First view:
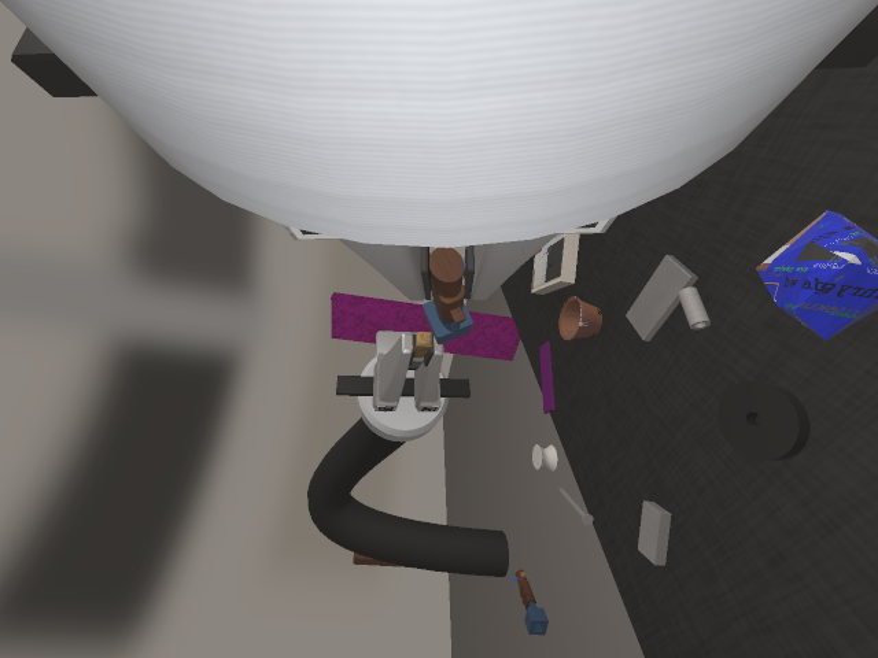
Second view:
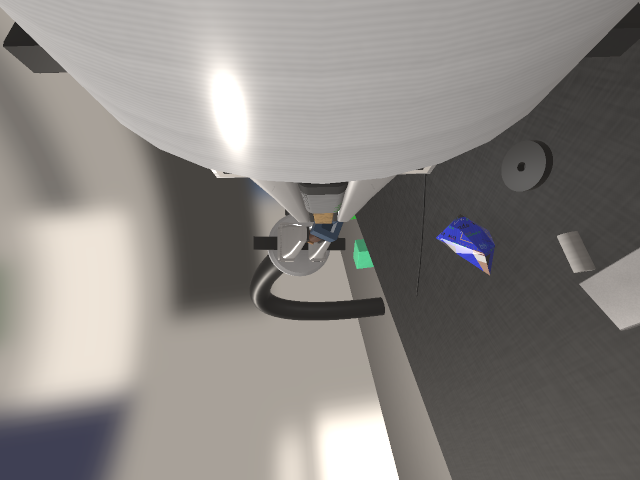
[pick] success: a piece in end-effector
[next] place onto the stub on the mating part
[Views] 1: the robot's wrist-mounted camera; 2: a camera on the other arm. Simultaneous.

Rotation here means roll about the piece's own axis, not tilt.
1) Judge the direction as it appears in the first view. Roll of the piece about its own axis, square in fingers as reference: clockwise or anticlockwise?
Anticlockwise
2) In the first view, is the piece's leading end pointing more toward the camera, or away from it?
Away
